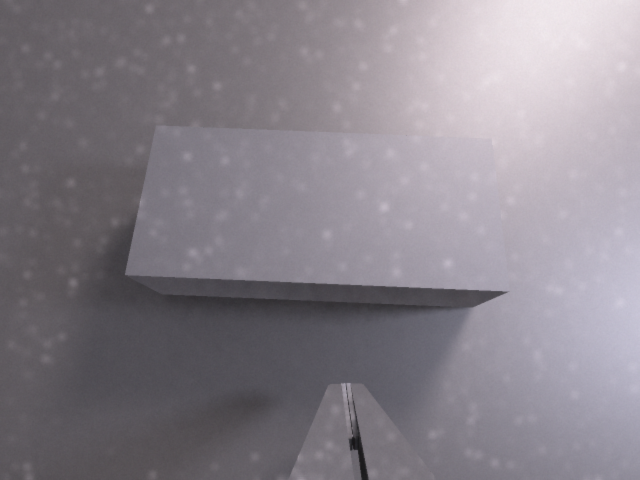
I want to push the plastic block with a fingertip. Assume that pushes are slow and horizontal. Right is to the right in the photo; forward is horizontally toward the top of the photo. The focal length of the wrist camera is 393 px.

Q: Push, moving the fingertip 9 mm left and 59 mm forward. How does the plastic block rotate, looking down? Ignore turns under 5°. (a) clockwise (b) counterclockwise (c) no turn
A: c

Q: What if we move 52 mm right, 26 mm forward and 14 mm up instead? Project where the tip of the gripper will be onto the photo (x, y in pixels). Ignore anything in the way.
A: (494, 310)
